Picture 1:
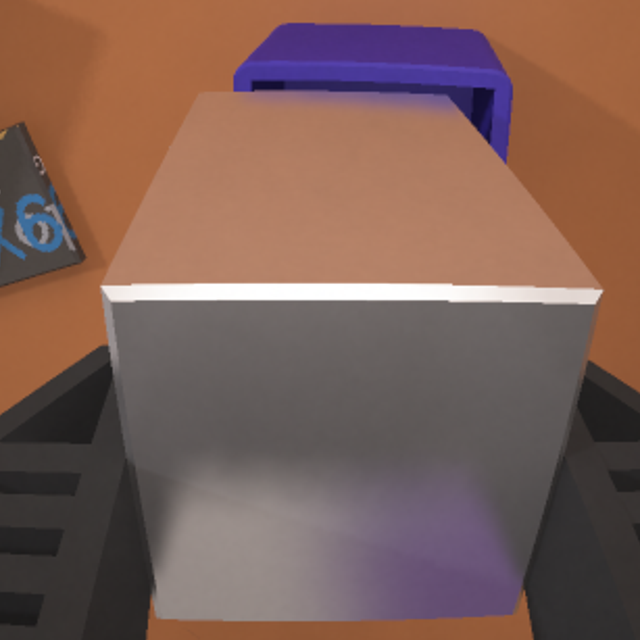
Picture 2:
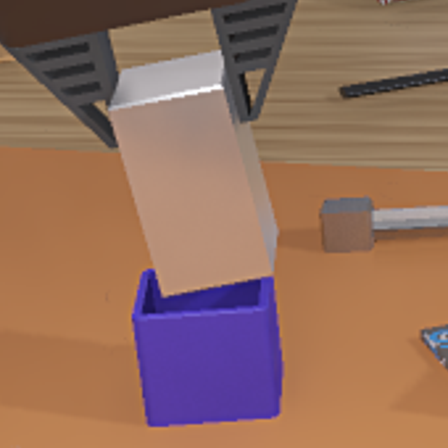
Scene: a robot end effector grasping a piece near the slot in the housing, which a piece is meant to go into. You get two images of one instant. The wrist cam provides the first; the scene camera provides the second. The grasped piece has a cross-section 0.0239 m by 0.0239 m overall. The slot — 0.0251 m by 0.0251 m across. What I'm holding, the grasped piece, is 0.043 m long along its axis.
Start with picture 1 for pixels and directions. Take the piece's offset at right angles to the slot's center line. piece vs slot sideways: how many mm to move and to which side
5 mm, right
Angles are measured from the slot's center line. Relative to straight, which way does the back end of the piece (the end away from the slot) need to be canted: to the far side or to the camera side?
Far side
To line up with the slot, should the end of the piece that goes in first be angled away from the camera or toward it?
toward
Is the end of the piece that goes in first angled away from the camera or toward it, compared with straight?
away
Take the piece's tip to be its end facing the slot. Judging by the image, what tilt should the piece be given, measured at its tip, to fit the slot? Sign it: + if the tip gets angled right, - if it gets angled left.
7.3°
